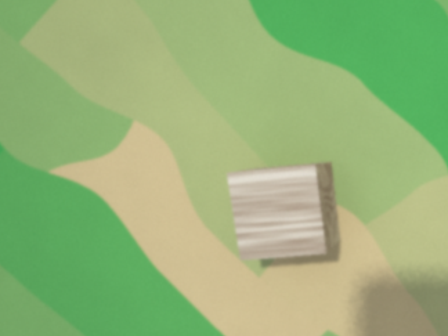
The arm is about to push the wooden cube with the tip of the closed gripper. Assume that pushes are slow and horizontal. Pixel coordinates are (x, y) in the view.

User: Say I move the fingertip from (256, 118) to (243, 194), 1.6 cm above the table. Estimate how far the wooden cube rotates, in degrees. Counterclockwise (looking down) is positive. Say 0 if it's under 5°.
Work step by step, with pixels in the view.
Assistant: In the view, it goes mostly down.
The center of mass is at (288, 208).
The push's line passes left of the center of mass.
Pushing down, left of the center of mass, turns it counterclockwise.
Answer: 32
